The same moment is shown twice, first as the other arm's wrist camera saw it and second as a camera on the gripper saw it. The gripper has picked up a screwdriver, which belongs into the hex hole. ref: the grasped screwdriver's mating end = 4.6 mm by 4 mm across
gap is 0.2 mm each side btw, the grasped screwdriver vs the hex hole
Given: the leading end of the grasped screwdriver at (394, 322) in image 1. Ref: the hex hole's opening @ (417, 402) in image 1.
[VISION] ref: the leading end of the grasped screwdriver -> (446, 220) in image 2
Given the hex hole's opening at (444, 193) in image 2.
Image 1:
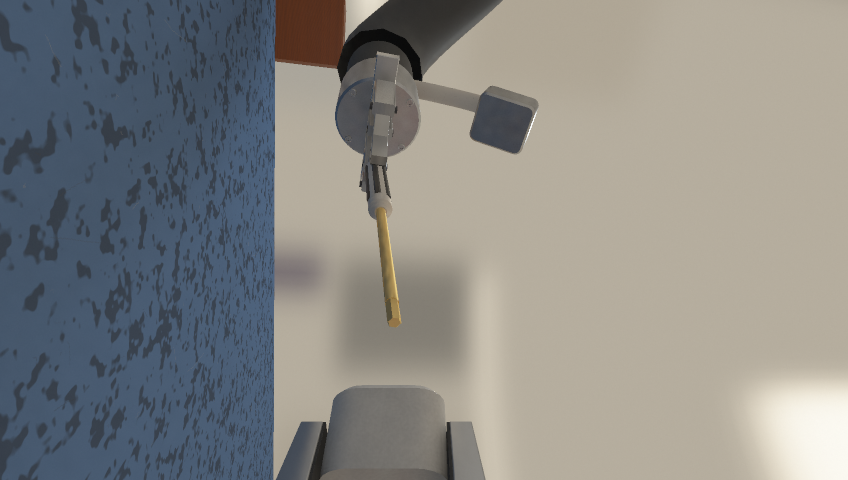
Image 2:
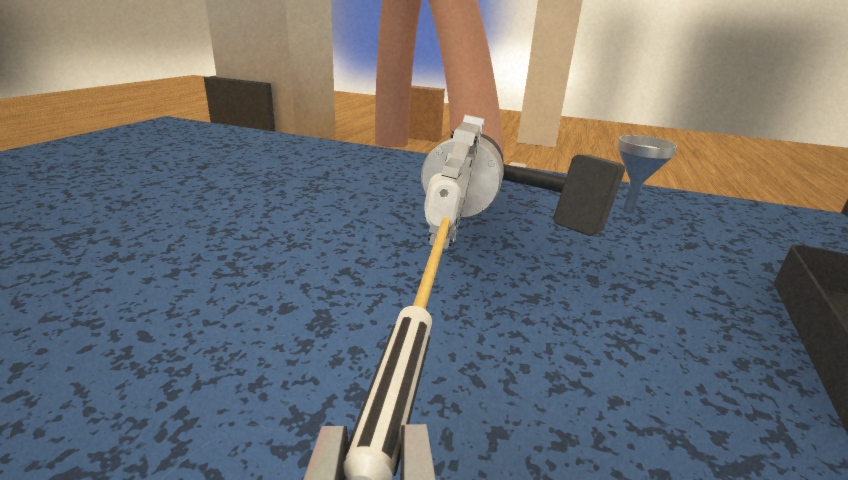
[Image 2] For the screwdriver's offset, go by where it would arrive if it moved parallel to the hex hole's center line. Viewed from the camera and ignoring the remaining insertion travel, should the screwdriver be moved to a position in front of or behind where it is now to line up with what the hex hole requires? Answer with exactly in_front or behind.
in_front

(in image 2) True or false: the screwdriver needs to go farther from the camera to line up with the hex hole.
False

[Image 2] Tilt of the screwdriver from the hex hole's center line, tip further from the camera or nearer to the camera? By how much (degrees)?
2 degrees nearer

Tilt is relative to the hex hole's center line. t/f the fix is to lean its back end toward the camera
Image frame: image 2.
true

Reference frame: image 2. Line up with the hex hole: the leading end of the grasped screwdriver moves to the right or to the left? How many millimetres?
3.1 mm right

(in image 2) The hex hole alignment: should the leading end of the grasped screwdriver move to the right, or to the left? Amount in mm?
3.1 mm right

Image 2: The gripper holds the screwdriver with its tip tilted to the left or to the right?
The tip is tilted to the right.

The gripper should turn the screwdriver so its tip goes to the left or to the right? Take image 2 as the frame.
So the tip goes to the left.

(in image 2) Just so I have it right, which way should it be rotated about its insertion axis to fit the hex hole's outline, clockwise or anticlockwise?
Anticlockwise

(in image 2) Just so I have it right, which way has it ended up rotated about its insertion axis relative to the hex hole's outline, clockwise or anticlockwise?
Clockwise
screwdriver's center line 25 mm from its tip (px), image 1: (388, 278)
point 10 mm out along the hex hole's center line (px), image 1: (417, 369)
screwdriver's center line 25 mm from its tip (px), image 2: (439, 242)
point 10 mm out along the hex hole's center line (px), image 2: (445, 198)
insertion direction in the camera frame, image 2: [-0.04, -0.35, 0.94]
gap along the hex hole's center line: 26.6 mm
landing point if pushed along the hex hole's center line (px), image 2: (442, 205)
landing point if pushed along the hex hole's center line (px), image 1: (389, 400)

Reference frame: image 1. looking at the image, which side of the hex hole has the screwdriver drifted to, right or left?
left

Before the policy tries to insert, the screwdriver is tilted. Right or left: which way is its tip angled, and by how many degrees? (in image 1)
Right, 7 degrees
